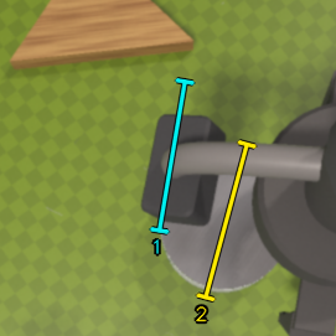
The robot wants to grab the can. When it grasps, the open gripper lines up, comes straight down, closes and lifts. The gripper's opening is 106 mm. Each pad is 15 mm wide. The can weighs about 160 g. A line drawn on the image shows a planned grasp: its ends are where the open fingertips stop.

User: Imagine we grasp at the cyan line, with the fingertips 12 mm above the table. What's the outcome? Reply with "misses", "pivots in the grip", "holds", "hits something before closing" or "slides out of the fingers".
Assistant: hits something before closing
